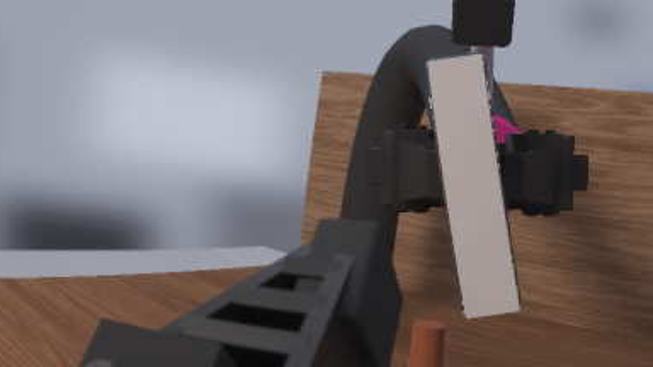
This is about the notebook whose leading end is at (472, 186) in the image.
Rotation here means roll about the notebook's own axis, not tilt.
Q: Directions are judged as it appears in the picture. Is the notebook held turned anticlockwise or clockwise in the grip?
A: Anticlockwise
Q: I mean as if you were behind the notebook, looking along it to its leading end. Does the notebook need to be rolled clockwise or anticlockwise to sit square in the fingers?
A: Anticlockwise
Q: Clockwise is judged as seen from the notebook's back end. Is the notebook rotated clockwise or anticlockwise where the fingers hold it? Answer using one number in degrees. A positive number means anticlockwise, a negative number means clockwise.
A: -9.9
